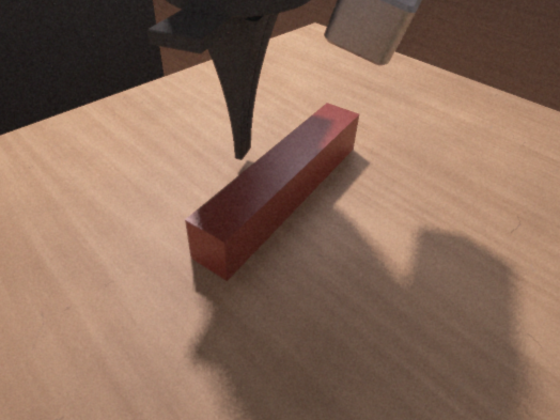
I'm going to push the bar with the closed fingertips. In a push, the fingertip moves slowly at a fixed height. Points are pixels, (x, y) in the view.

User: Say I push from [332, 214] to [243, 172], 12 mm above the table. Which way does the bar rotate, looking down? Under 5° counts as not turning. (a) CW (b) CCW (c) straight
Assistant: a
